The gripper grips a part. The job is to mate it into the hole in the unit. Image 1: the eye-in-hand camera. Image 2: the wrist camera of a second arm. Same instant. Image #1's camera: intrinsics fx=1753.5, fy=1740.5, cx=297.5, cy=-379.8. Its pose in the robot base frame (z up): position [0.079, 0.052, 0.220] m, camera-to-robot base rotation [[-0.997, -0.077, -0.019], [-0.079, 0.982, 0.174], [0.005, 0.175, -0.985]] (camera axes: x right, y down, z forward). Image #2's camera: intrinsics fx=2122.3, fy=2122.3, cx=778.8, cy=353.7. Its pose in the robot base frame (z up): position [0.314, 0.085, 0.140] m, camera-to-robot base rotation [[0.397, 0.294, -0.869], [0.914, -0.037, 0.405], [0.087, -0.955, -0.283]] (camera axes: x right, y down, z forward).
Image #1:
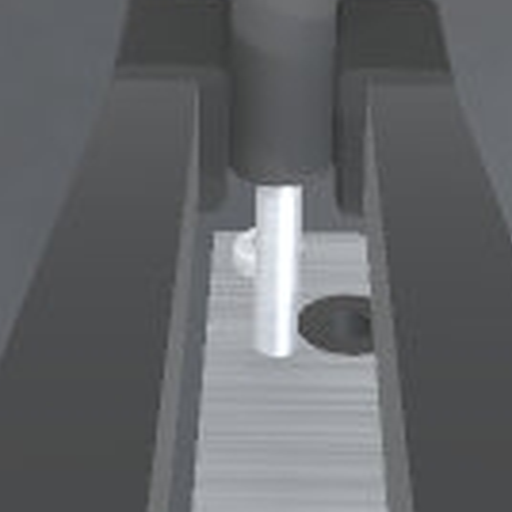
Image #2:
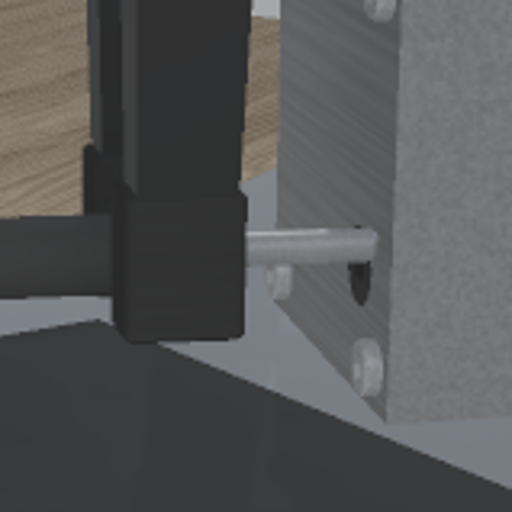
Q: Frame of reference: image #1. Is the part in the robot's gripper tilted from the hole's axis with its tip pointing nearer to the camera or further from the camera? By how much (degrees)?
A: 0 deg
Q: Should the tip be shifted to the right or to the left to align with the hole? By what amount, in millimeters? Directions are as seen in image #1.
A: 6.6 mm right
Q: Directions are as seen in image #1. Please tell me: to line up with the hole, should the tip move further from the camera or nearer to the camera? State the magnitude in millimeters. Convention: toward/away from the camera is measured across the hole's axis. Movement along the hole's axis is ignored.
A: 4.6 mm further
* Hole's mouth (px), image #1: [349, 324]
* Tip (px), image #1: [275, 349]
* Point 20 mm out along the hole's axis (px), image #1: [355, 122]
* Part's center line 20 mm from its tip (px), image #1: [280, 141]
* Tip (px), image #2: [375, 244]
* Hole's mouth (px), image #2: [359, 265]
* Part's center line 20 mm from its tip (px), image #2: [204, 250]
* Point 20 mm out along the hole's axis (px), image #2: [192, 271]
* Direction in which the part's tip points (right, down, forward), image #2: [0.89, -0.06, 0.45]
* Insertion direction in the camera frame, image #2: [0.89, -0.05, 0.45]
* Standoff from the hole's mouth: 0.2 mm
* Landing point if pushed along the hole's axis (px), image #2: [376, 244]
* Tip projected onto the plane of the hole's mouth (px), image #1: [275, 351]
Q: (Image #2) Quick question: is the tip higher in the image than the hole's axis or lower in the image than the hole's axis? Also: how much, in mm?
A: 2.5 mm higher
